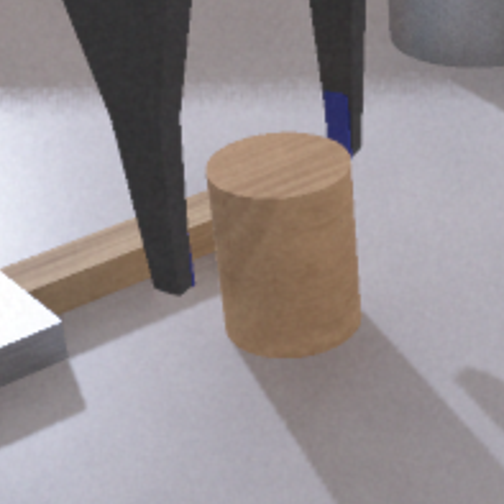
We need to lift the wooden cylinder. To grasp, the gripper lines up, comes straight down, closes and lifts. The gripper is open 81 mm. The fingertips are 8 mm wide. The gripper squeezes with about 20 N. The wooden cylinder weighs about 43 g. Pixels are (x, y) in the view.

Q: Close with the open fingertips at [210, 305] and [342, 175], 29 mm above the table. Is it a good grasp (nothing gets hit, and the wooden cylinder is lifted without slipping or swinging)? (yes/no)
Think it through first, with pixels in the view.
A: Way in: clear.
The fingers overlap it by 25 mm from their tips.
Width at the pads: 40 mm
Once gripped, the pads press on it head-on.
Weight: about 43 g
Center of mass: [286, 244], 3 mm horizontally from the middle of where it's gripped
The pads can hold that.
Answer: yes
